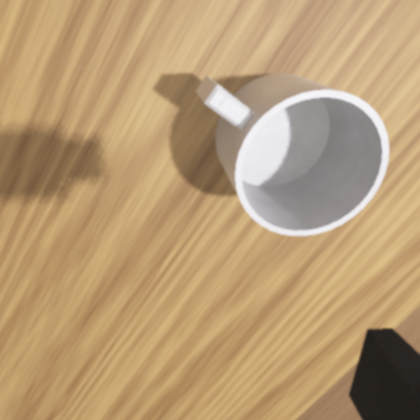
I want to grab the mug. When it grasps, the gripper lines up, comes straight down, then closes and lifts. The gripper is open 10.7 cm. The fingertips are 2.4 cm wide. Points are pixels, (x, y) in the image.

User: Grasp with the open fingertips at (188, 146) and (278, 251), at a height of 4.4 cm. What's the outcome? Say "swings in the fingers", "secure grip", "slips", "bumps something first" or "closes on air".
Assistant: slips
